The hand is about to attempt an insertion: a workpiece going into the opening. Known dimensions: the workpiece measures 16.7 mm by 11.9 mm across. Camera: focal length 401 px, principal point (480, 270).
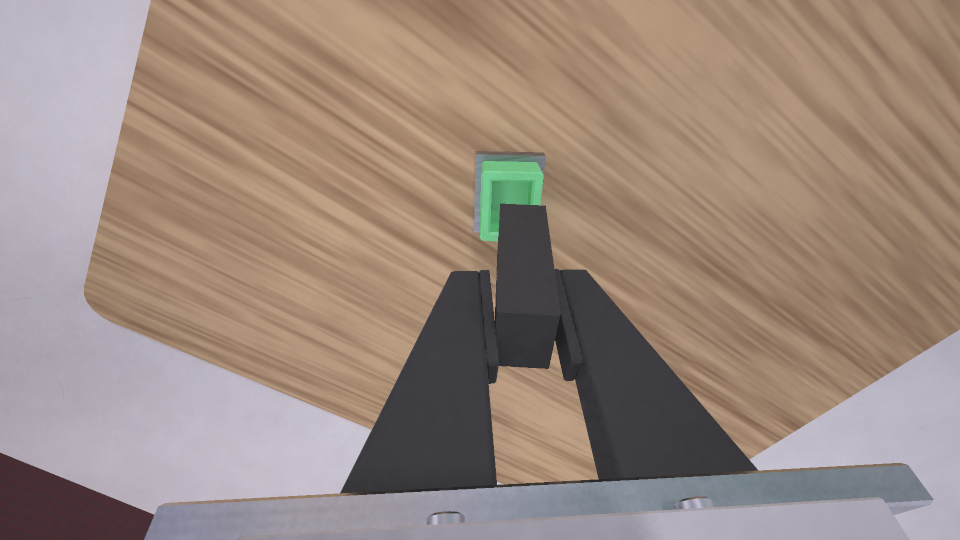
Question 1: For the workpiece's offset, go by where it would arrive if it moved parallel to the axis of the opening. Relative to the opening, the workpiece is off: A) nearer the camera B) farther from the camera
A
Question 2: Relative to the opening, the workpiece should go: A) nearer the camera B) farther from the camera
B
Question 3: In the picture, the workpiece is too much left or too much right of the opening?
Too much right
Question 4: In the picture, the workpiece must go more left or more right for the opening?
More left
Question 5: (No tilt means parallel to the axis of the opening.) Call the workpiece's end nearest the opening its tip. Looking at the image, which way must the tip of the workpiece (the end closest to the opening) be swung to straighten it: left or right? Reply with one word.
left
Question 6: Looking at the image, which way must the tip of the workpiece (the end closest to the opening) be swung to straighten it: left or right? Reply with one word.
left
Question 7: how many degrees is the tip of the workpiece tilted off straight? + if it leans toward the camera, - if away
+8°
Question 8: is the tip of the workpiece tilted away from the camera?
no
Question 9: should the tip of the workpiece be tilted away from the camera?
yes
